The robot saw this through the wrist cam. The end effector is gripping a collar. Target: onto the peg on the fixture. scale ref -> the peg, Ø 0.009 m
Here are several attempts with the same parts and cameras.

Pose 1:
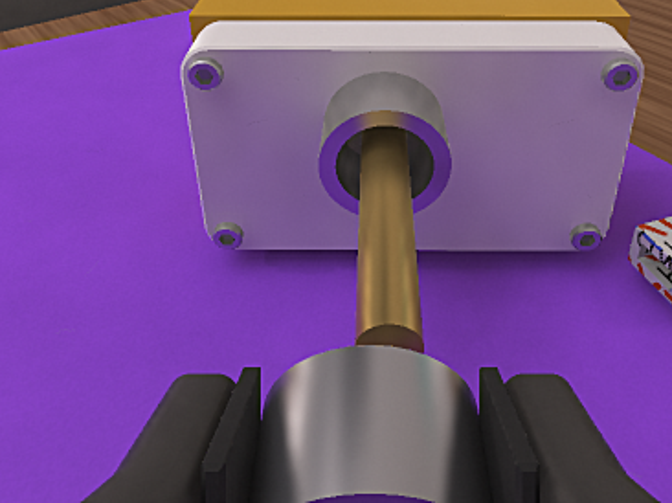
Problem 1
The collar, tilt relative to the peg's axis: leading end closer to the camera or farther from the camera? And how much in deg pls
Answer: 0°
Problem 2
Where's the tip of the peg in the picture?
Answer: [389, 348]
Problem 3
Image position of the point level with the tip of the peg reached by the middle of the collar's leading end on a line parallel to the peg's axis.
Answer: [370, 348]

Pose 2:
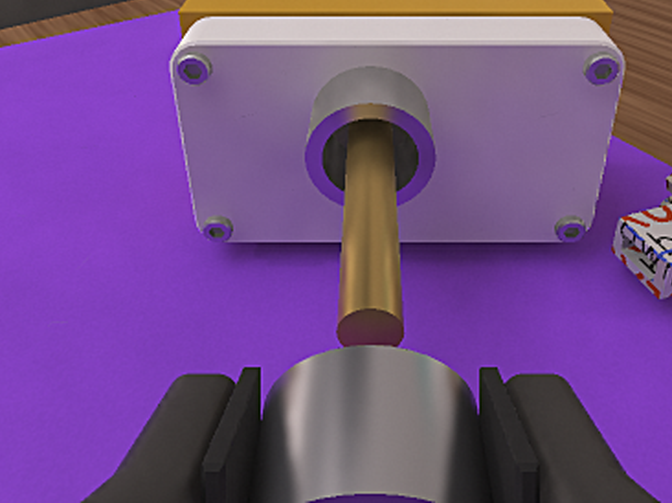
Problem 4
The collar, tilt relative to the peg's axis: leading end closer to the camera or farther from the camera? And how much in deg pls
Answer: 0°
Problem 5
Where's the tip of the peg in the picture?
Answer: [370, 332]
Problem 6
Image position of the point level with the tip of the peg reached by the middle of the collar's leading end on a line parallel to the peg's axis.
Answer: [370, 332]
